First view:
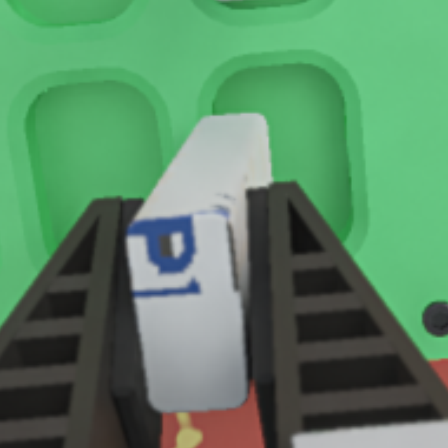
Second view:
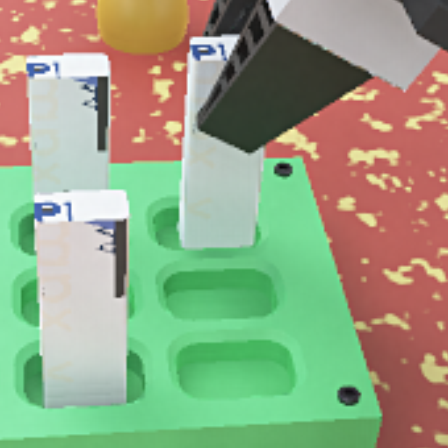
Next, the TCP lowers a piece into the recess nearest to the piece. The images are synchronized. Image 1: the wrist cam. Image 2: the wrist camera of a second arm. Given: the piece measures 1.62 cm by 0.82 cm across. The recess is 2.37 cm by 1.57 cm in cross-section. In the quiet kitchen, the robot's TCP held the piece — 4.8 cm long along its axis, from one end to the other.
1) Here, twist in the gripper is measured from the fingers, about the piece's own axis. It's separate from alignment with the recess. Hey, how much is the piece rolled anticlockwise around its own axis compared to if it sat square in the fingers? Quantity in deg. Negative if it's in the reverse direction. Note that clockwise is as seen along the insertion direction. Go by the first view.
-1
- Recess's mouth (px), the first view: (284, 168)
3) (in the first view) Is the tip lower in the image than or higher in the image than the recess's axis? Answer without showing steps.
Lower
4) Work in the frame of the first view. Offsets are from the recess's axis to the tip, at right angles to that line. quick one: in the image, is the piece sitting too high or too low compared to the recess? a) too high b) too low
b
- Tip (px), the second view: (215, 235)
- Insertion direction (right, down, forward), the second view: [-0.05, 0.71, 0.70]
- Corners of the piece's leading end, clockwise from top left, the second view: (177, 224), (249, 222), (254, 247), (181, 249)
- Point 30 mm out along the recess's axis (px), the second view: (215, 108)
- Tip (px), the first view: (237, 182)
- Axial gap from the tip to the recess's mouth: 0.5 mm
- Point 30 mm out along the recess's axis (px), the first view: (284, 232)
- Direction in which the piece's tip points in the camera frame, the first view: [0.02, -0.32, 0.95]
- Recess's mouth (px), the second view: (207, 221)
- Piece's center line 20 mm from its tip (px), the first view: (222, 225)
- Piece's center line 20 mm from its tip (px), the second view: (222, 164)
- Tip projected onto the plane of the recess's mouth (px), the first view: (237, 182)
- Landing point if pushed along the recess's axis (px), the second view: (215, 237)
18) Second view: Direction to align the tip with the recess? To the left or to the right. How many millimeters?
2.2 mm left
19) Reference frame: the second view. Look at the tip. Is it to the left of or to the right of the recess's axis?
Right
